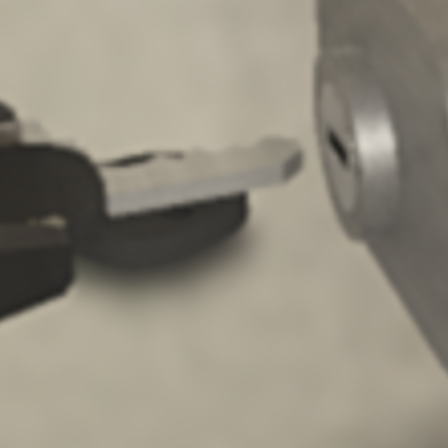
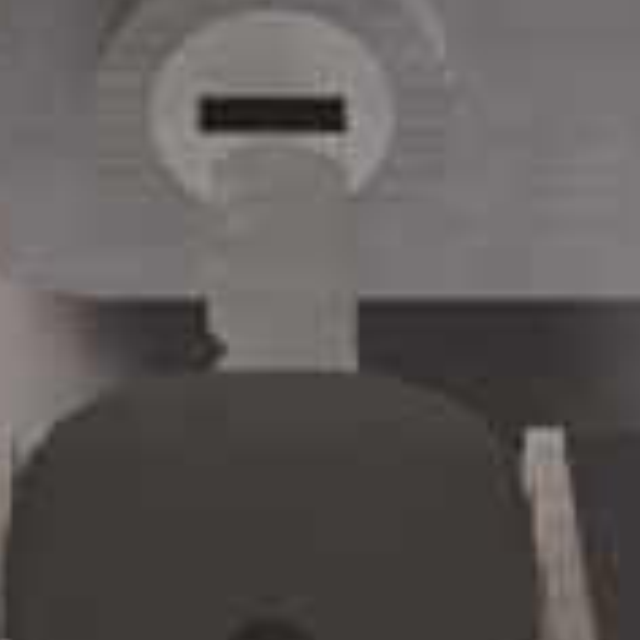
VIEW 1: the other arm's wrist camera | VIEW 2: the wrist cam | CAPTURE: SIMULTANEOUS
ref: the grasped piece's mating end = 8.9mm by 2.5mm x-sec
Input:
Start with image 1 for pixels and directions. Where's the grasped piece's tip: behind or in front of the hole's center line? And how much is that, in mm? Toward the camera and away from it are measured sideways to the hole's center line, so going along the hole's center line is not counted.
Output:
behind, 0.1 mm

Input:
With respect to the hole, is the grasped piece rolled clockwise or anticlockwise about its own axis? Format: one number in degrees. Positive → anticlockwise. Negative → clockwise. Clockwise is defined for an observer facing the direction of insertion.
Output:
0.0

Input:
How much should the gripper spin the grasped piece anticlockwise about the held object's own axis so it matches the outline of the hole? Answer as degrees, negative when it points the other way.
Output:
0.0

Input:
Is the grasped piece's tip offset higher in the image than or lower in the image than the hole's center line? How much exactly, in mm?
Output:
0.0 mm
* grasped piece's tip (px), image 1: (300, 153)
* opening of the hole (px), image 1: (337, 147)
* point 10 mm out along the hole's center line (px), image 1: (251, 162)
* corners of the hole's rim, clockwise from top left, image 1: (326, 120), (347, 152), (349, 174), (328, 142)
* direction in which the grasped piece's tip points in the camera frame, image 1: [0.93, -0.16, 0.33]
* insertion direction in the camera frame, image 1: [0.93, -0.16, 0.33]
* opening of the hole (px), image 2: (272, 115)
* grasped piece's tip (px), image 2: (271, 155)
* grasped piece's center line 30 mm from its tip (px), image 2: (271, 497)
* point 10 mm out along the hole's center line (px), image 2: (272, 210)
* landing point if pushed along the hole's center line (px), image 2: (271, 115)
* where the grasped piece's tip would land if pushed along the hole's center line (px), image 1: (337, 146)

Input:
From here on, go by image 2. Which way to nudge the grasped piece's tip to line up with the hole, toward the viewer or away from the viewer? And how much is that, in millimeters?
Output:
0.0 mm

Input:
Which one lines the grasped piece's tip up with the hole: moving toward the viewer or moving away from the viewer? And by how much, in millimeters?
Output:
0.0 mm
